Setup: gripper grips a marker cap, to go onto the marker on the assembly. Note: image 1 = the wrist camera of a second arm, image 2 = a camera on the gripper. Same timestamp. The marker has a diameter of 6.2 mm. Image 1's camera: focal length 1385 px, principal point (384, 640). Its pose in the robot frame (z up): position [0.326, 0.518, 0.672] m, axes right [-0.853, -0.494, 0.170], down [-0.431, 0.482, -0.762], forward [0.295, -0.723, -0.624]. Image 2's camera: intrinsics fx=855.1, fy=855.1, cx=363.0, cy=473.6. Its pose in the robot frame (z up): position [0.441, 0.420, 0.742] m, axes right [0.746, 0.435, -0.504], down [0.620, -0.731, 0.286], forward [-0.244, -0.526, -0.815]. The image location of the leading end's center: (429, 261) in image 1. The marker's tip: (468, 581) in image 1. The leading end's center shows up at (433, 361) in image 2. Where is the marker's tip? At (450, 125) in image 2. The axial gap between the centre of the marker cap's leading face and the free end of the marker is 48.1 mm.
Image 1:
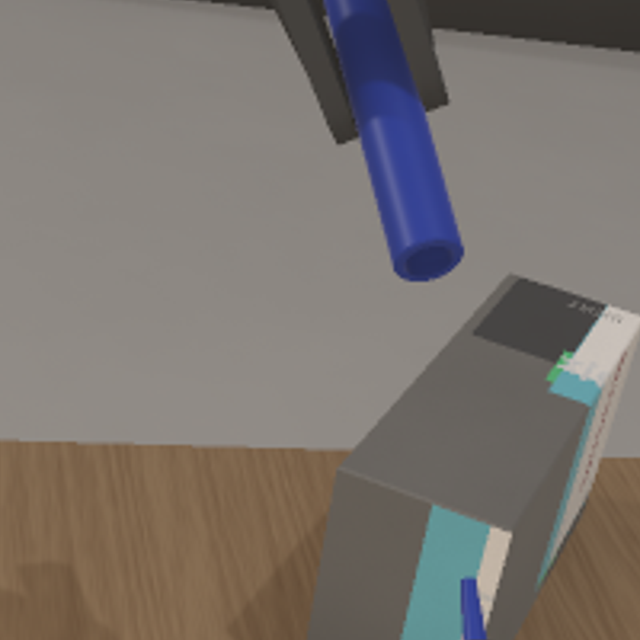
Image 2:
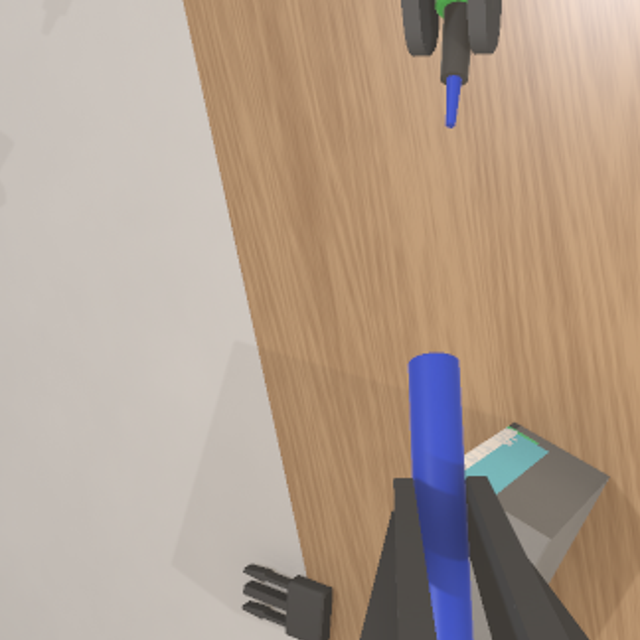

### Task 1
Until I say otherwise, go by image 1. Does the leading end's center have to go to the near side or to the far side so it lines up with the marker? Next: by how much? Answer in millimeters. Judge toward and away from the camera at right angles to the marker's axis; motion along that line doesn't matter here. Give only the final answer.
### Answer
far side, 3 mm
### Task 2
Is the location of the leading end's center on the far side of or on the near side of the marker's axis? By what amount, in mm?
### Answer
near side, 3 mm
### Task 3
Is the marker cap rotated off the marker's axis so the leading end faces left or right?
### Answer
right
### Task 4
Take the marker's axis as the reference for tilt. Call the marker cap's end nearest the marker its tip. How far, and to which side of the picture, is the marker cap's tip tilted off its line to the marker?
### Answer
8° to the right
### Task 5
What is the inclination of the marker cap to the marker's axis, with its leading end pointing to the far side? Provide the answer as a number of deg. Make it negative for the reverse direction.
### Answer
10
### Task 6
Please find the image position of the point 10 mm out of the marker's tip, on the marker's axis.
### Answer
(461, 511)
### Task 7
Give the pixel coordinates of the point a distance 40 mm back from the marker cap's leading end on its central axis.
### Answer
(365, 27)
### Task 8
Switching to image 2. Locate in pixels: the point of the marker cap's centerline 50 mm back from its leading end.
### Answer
(444, 626)
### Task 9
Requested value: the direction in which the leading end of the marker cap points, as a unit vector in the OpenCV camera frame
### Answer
[-0.02, -0.97, 0.25]
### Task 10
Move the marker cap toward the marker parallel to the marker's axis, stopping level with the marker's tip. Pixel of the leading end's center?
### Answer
(452, 118)
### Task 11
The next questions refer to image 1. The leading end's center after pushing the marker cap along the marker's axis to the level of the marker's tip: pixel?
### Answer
(461, 569)
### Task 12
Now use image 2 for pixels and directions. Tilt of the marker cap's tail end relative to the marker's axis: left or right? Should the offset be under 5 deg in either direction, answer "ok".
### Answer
right
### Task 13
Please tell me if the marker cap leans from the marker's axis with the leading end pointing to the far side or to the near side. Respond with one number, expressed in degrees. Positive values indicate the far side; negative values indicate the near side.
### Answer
11
